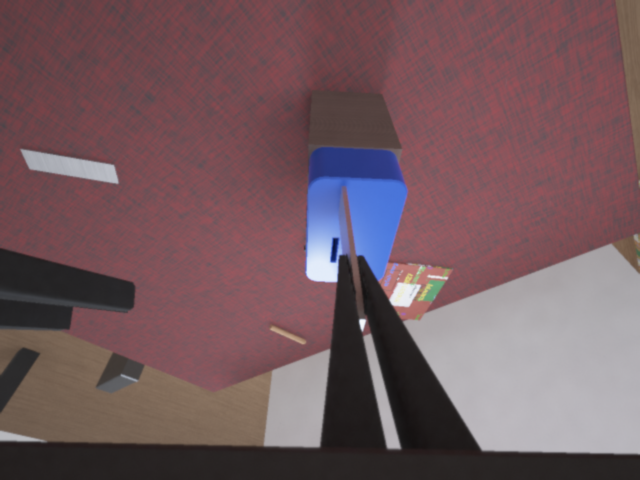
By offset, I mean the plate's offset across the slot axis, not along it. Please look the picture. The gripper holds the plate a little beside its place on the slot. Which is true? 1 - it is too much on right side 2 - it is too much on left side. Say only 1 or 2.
1
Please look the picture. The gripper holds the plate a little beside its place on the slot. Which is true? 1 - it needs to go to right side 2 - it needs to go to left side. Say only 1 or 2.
2
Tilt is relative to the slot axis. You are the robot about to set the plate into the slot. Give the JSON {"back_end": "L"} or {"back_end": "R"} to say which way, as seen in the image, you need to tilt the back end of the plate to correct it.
{"back_end": "L"}
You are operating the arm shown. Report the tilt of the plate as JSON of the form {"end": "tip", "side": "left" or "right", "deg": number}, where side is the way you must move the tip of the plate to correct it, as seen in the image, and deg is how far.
{"end": "tip", "side": "right", "deg": 2.0}
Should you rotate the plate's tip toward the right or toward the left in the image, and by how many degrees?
Toward the right, 2.0°
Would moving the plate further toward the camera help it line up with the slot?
No
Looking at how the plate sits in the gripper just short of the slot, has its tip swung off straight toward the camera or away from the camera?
Its tip has swung 3.0° toward the camera.
